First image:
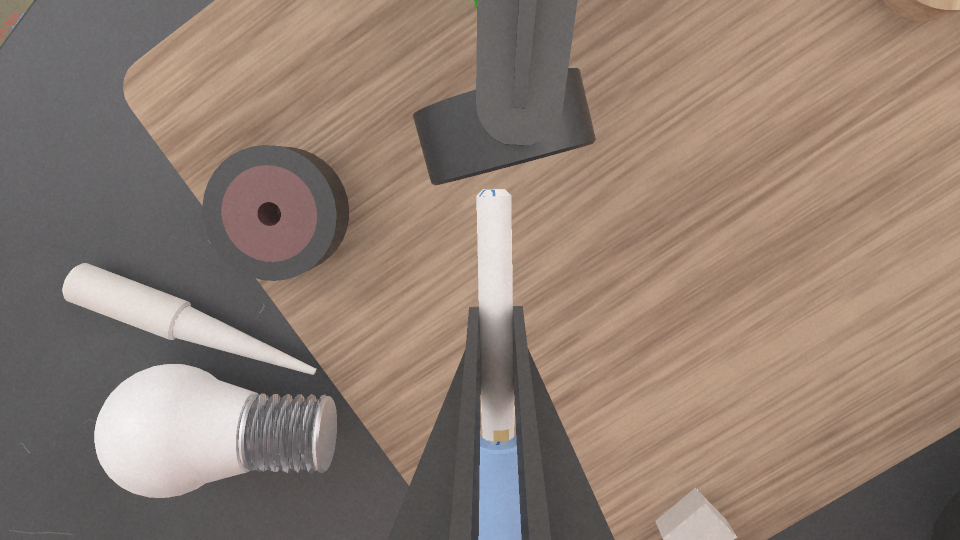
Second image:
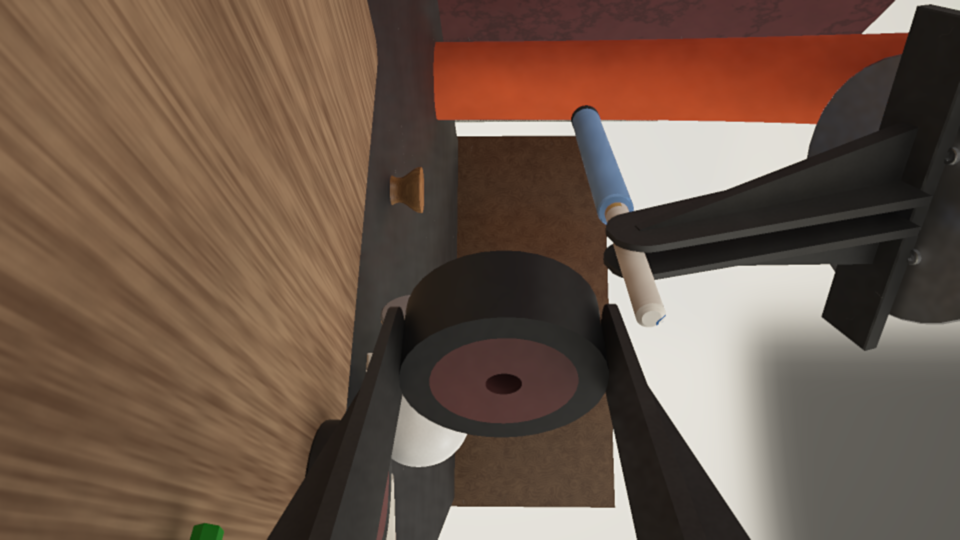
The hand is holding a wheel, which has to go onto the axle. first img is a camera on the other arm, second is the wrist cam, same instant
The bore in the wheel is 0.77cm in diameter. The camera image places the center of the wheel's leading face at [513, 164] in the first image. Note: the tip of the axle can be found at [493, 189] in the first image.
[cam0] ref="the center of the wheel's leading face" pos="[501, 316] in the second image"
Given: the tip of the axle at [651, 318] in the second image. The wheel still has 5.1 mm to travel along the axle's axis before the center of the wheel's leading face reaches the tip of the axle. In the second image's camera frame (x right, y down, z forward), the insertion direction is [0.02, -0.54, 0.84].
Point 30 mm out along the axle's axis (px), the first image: [490, 39]
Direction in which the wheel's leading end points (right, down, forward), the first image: [0.25, 0.95, 0.15]
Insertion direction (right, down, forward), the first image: [0.02, 0.99, 0.15]
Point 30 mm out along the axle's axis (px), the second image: [681, 408]
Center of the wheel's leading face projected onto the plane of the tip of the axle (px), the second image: [501, 303]
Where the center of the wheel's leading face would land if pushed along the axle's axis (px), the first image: [513, 184]
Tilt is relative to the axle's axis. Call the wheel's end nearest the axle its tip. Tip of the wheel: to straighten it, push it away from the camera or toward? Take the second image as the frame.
Away
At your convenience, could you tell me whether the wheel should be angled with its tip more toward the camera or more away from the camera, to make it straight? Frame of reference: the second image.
Away
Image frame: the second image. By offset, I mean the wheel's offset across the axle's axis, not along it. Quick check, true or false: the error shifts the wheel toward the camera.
True
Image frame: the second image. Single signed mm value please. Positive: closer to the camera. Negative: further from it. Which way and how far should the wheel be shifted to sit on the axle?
-11.9
